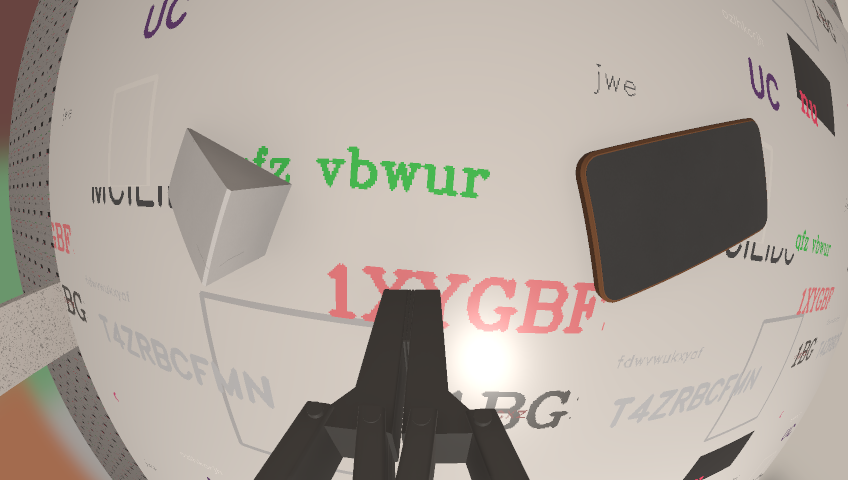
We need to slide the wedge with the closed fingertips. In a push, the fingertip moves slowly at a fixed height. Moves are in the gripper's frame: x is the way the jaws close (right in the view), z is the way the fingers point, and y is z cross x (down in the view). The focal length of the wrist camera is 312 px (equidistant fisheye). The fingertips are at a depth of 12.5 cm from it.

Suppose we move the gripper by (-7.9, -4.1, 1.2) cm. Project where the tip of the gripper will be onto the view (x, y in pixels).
(233, 212)

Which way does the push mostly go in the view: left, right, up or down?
left

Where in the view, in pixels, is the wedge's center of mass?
(217, 200)

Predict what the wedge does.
It slides along with almost no turn.
